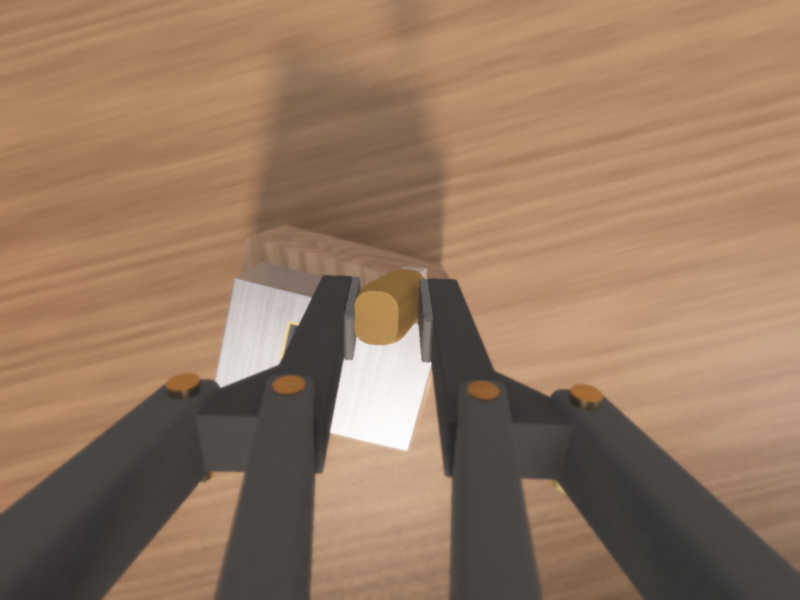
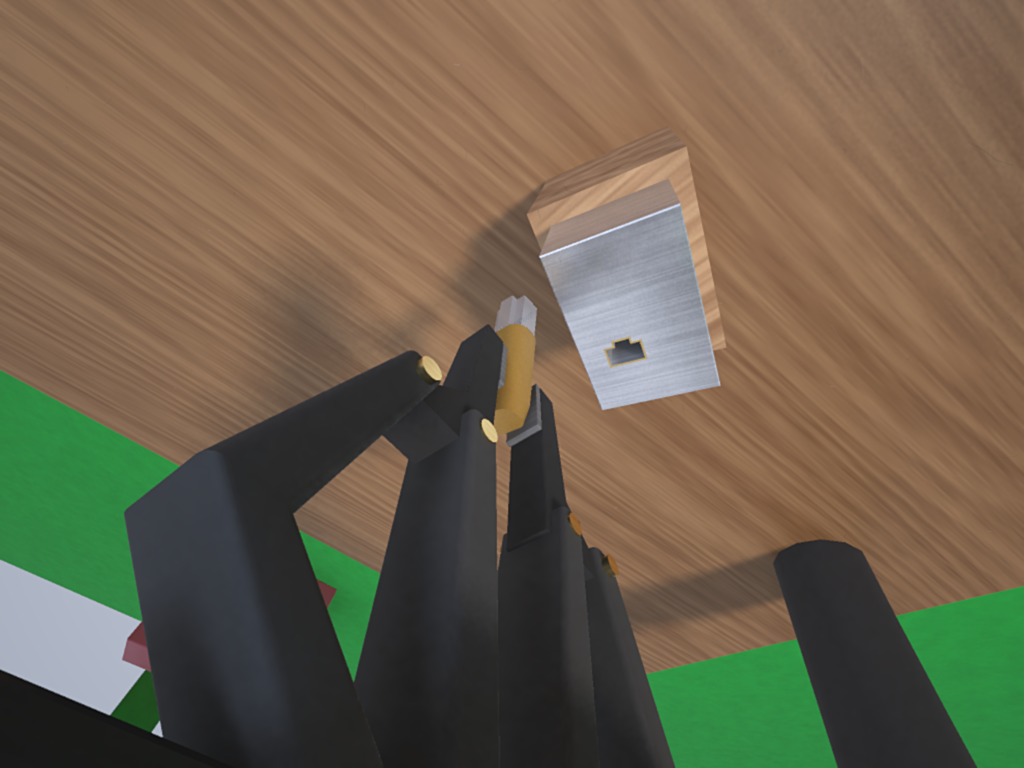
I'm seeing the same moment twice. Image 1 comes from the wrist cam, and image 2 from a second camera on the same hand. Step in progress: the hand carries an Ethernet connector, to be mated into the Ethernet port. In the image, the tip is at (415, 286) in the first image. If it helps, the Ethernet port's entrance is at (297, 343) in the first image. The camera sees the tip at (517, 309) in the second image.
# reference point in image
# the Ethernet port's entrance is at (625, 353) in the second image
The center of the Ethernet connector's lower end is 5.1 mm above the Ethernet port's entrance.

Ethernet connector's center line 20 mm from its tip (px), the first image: (401, 297)
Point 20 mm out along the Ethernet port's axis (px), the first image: (283, 366)
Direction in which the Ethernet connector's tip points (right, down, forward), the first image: [0.20, -0.16, 0.97]
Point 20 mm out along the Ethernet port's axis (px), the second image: (626, 387)
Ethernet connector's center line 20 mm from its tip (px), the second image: (511, 350)
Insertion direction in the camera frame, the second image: [0.19, -0.59, 0.79]
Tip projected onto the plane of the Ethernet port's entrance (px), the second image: (520, 302)
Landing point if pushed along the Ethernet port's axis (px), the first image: (414, 283)
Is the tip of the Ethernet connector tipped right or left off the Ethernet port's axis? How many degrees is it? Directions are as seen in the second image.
6 degrees left
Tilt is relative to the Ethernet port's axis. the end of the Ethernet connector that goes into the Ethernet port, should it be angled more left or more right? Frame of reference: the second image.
right
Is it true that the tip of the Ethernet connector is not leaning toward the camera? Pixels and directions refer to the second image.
No
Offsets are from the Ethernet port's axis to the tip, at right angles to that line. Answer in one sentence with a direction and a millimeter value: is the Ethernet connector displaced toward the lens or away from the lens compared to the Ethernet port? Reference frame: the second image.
It is displaced 14.4 mm toward the lens.
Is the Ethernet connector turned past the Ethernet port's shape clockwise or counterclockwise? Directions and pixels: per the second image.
counterclockwise
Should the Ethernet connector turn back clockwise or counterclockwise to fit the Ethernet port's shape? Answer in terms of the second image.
clockwise
